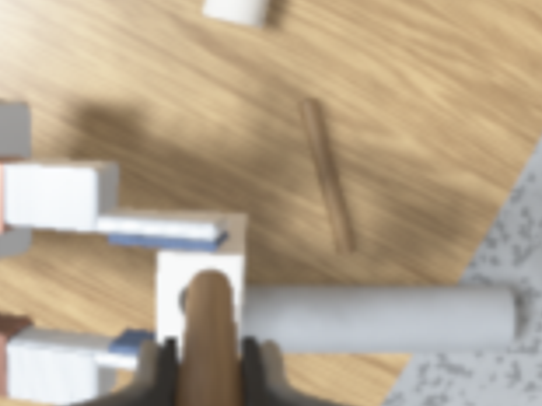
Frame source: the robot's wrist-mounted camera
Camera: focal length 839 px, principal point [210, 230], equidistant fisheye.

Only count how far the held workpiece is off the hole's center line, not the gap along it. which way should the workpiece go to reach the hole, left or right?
left
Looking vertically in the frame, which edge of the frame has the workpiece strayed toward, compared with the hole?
The top edge
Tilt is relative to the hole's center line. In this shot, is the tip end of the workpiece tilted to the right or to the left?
It's tilted to the left.
